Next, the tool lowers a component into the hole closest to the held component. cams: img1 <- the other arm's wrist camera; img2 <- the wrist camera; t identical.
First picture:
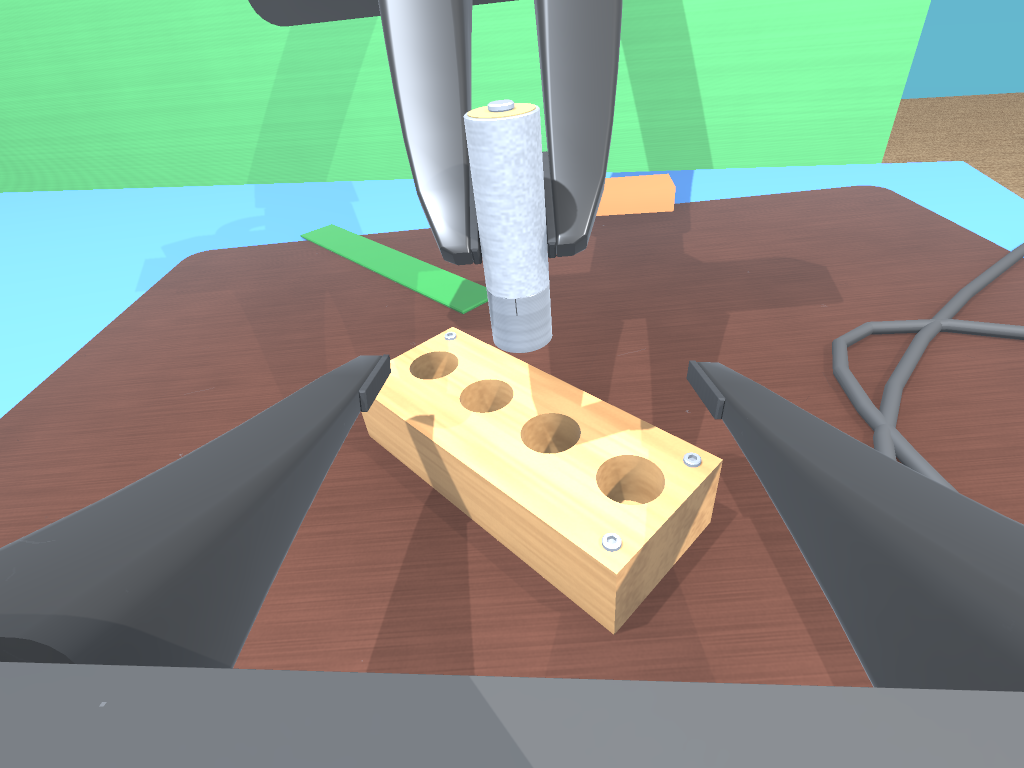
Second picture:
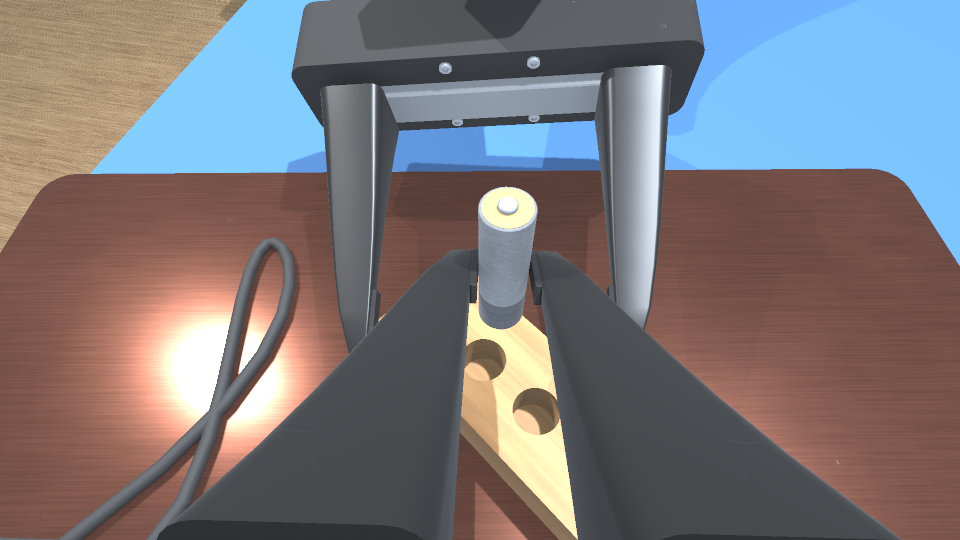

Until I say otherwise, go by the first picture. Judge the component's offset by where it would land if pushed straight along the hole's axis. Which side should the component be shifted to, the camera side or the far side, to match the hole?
The far side, 2.4 mm.

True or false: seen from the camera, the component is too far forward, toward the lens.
True

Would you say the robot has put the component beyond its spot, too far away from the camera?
No

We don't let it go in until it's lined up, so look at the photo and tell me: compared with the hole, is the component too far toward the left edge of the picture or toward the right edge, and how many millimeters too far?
Toward the left edge, 5.2 mm
